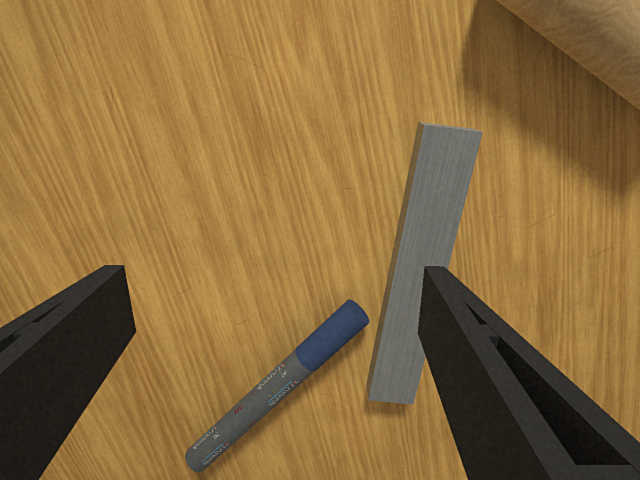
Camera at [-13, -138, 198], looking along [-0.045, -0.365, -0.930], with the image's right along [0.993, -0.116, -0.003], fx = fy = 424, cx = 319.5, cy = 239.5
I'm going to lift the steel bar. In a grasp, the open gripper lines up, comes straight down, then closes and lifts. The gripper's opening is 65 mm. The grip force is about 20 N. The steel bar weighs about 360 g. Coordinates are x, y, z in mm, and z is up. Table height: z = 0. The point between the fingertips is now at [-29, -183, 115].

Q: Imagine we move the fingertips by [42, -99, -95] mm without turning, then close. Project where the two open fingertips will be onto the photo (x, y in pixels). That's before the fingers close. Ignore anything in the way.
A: [340, 367] and [467, 368]

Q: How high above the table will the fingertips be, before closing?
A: 19 mm

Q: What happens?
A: The fingers miss it, and close on air.
